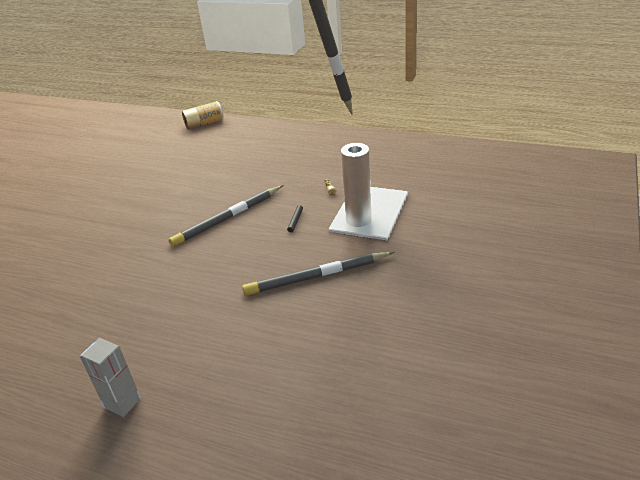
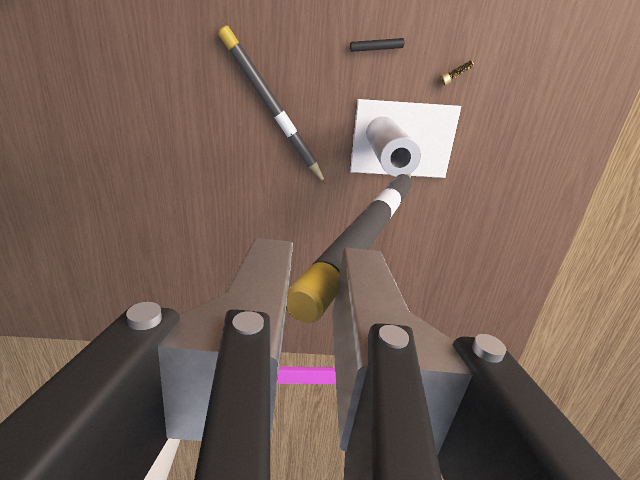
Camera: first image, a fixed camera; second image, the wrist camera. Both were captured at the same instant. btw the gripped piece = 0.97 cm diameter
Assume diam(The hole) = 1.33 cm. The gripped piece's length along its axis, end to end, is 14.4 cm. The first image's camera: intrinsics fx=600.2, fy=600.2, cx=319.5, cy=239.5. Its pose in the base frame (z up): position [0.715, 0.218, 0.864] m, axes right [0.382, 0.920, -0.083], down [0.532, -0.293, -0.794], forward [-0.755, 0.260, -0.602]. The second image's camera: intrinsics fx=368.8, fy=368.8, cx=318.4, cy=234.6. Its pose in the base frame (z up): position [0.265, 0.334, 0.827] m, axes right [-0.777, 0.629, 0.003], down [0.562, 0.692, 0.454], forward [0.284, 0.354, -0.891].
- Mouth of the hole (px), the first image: (354, 149)
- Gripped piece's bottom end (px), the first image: (352, 115)
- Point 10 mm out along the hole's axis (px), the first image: (354, 139)
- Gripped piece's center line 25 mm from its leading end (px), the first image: (345, 95)
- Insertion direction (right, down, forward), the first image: [0.08, 0.79, 0.60]
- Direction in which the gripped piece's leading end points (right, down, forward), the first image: [0.26, 0.51, 0.82]
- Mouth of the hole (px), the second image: (400, 157)
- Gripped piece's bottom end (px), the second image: (410, 174)
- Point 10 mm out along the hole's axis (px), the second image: (403, 162)
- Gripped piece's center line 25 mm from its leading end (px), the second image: (401, 184)
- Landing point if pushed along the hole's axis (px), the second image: (397, 157)
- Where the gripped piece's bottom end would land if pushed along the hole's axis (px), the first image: (354, 150)
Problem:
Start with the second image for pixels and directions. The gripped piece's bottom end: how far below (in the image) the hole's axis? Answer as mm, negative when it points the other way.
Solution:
0
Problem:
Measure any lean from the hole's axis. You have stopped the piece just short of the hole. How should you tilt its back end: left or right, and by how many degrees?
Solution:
Right, 22°
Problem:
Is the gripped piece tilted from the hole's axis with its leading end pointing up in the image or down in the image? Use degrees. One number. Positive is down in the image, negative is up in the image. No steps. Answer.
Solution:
5
